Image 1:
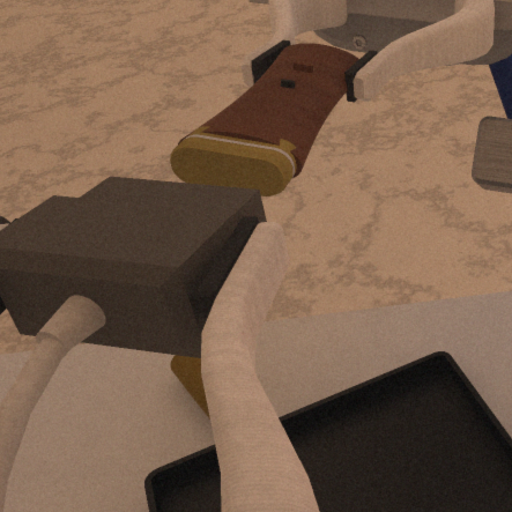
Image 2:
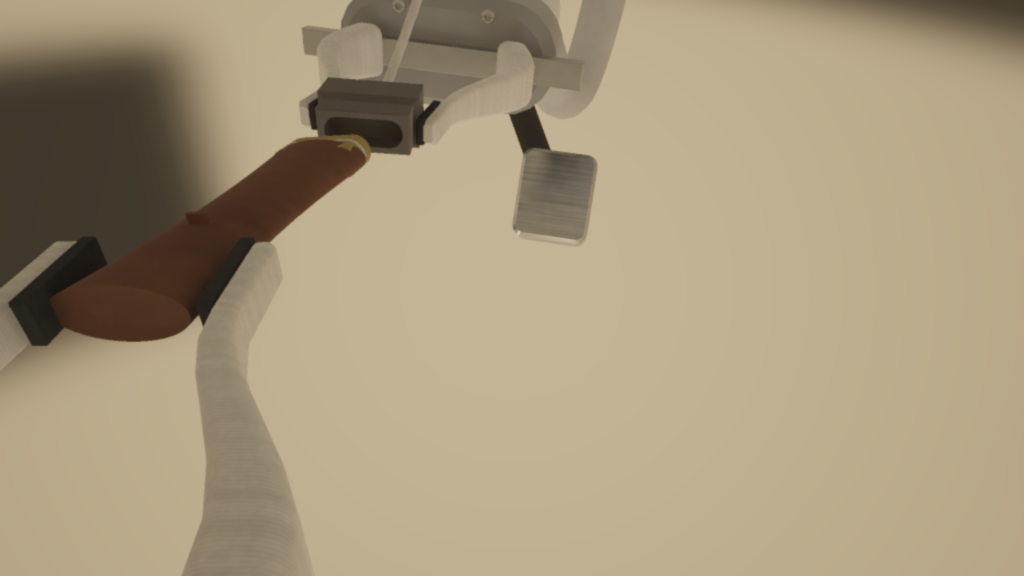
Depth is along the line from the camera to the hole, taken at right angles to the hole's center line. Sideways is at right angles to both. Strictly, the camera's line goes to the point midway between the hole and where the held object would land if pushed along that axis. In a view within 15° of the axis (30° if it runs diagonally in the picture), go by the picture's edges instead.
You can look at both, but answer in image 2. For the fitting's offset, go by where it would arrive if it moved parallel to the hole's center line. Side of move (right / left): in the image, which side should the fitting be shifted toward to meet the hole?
Right
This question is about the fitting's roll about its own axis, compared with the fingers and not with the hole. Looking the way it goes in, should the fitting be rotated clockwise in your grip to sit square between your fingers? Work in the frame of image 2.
Yes
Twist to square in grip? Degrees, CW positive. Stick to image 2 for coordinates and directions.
+7°
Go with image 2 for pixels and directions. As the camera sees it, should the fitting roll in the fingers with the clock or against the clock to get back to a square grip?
with the clock
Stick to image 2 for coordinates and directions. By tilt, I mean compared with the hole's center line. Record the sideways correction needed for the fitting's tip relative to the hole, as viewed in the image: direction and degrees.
Left, 11°
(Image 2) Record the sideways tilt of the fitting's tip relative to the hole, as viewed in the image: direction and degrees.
Right, 11°
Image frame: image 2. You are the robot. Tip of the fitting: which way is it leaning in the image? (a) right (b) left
a
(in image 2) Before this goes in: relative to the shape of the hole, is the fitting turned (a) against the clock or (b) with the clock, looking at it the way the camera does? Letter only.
a
